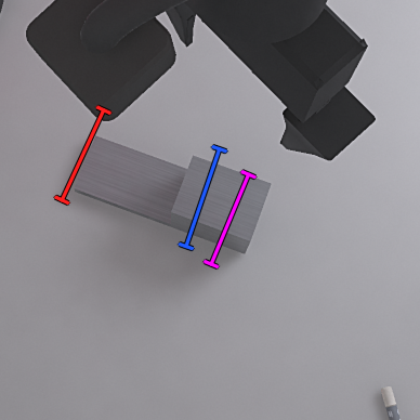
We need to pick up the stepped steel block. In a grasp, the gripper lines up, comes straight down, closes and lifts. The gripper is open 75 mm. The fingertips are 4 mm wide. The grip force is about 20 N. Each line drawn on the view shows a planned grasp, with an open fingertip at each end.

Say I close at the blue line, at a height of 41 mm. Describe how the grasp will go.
It's held firmly, and lifts cleanly.
